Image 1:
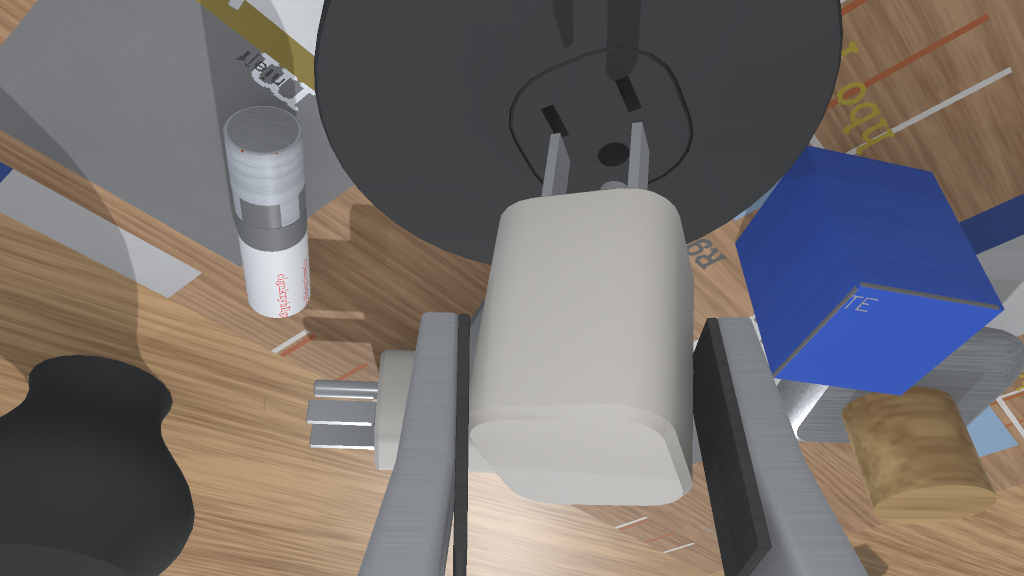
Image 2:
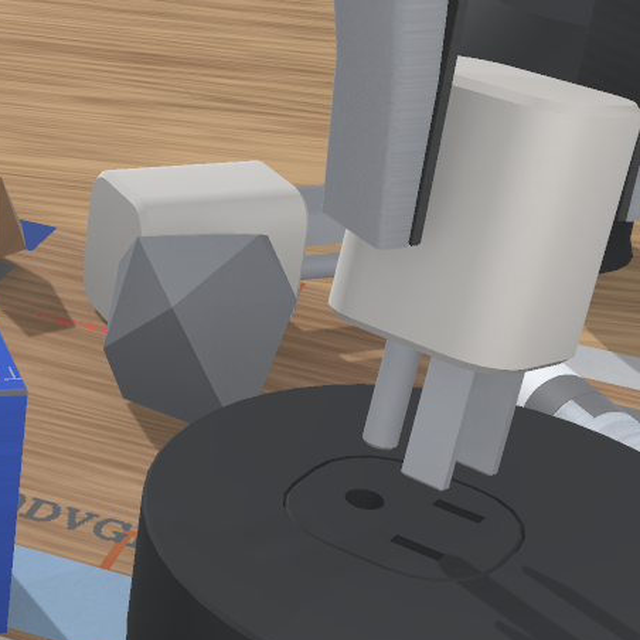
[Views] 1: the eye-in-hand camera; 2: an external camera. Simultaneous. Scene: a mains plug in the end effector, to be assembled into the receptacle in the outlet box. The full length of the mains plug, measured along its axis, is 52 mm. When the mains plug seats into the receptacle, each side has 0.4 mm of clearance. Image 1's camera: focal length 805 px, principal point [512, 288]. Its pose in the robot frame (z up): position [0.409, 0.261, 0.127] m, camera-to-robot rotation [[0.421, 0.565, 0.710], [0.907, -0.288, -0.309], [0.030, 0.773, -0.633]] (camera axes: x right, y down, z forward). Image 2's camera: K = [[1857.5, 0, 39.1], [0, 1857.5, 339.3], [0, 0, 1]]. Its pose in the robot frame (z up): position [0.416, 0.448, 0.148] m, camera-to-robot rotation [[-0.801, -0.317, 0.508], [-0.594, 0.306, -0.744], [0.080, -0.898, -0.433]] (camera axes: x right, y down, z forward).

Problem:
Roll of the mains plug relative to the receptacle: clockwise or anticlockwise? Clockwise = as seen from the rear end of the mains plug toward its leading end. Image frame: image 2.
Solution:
clockwise
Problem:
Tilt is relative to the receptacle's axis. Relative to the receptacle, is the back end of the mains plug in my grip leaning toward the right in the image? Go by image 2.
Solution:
Yes
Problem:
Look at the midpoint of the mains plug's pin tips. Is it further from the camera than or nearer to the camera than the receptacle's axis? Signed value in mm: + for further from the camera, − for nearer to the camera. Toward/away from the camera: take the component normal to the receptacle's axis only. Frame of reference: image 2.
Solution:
0
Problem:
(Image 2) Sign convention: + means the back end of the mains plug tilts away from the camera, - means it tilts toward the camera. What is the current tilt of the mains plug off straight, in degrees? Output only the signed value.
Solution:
+10
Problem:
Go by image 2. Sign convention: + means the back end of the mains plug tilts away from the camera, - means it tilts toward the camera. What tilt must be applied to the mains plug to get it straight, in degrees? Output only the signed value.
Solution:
-10
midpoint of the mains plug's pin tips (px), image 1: [607, 164]
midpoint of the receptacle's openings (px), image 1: [602, 130]
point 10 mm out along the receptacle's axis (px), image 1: [608, 171]
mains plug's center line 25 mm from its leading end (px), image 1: [595, 291]
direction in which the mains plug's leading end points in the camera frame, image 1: [0.13, -0.81, 0.57]
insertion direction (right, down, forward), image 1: [-0.03, -0.77, 0.63]
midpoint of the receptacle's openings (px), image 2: [403, 515]
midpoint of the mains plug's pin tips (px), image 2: [415, 460]
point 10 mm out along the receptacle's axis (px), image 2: [416, 450]
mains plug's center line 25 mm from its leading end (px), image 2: [463, 281]
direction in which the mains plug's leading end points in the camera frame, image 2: [-0.18, 0.94, 0.29]
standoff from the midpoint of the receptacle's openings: 9 mm
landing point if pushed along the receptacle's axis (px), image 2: [405, 515]
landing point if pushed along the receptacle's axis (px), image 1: [601, 129]
